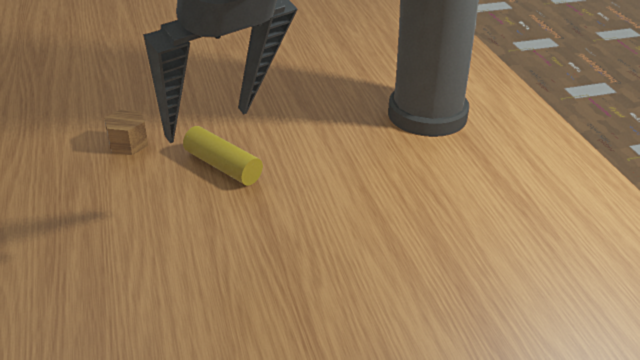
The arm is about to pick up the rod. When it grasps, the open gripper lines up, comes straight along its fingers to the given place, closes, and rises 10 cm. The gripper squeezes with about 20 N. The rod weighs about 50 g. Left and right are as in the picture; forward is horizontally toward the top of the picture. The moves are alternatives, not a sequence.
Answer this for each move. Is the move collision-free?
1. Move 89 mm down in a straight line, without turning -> Yes
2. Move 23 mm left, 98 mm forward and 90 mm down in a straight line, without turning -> Yes
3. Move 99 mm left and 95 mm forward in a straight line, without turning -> Yes
